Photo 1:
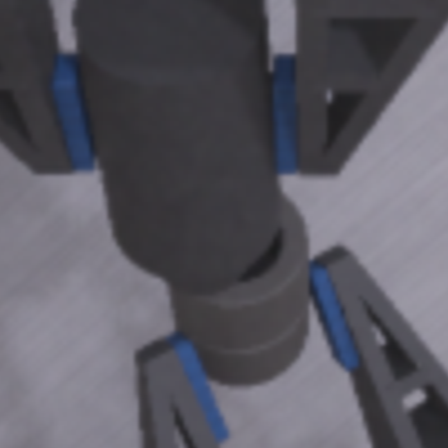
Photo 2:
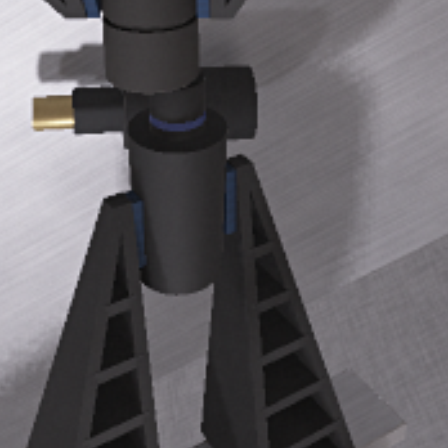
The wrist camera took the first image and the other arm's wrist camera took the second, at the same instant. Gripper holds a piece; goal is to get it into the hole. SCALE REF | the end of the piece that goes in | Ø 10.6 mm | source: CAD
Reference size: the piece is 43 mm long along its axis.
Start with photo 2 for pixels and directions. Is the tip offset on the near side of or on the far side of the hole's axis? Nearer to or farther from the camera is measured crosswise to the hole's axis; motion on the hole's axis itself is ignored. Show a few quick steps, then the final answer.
Photo 2: tip at (176,76), hole at (152,73)
Photo 1: tip at (202,258), hole at (234,239)
Let g be the gap along the axis, d the offset away from photo 2's camera, and s the offset to the right in photo 2
s ≈ 4.5 mm
In photo 2 it looks 0.7 mm out along the axis: 0.91 g - 0.41 d + 0.01 s = 0.7
In photo 1 it looks -1.9 mm out along the axis: 0.51 g + 0.81 d - 0.3 s = -1.9
Solving: g = 0.3 mm, d = -0.9 mm
=> near side
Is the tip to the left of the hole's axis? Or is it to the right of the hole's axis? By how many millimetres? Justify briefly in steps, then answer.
Tip at (176,76), hole at (152,73)
Gap along the axis ≈ 0.3 mm
Pushed straight in, it lands at (176,75)
Its miss has a component of 24.3 px right
Scale that way ≈ 5.4 px/mm
Offset = 24.3 / 5.4 = 4.5 mm
=> right, 4.5 mm
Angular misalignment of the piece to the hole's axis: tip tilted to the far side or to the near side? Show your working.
Tip at (176,76)
30 mm back along its center line: (178,211)
If it were straight, that would be at (180,214)
The difference has a component of 2.6 px to the far side
At about 2.92 px/mm, that's 2.6 / 2.92 = 0.9 mm
Its tail end leans asin(0.9 / 30) = 2° that way, so its tip points to the near side
=> near side
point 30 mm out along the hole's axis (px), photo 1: (220,86)
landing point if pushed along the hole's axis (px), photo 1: (202,260)
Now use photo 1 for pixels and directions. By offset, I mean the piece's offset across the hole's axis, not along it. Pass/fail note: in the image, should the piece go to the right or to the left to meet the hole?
To the right
